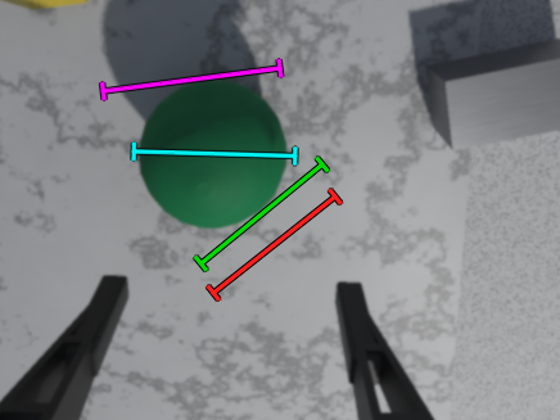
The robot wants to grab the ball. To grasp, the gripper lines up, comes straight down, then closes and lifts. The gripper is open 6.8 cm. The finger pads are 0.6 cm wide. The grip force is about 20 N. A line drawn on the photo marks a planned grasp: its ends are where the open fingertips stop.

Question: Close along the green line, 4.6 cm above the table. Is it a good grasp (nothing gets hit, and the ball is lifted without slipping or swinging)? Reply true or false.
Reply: false
